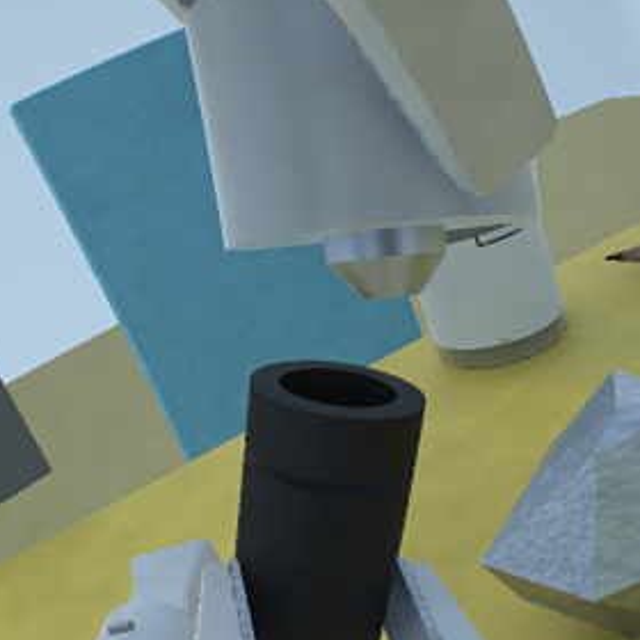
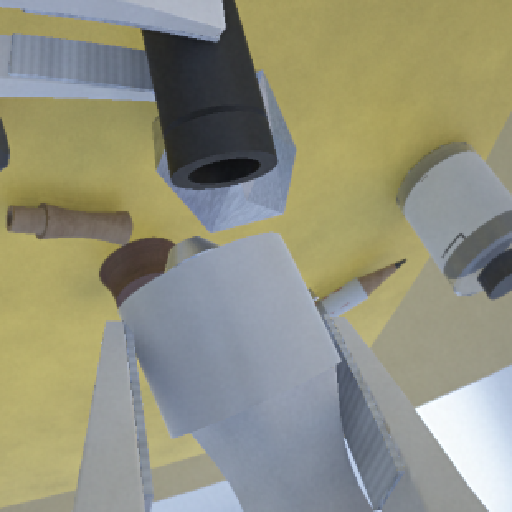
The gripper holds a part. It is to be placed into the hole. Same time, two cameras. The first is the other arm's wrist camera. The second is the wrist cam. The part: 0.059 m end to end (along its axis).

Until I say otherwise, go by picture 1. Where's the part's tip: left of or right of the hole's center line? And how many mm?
Right, 4.2 mm

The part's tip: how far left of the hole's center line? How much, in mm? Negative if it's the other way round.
-4.2

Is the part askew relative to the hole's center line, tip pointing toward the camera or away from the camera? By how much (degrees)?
Toward, 9°

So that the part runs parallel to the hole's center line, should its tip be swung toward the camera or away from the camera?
Away

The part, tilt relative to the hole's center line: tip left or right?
Right

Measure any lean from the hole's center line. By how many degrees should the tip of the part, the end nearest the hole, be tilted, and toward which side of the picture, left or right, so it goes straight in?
13° to the left

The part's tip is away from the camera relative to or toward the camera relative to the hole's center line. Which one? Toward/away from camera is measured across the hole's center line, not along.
Toward
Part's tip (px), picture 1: [392, 296]
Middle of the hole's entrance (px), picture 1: [338, 386]
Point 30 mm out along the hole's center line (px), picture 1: [361, 92]
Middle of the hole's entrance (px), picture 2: [224, 171]
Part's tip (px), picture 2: [185, 244]
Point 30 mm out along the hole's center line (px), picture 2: [256, 349]
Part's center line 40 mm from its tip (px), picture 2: [288, 475]
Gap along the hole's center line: 11.7 mm
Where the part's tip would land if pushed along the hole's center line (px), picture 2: [173, 175]
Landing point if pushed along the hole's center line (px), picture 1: [377, 418]

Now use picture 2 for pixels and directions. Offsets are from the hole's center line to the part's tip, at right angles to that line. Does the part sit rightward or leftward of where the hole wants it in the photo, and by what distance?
Leftward, 8.7 mm

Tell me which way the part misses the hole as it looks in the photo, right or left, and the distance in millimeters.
Left, 8.7 millimeters
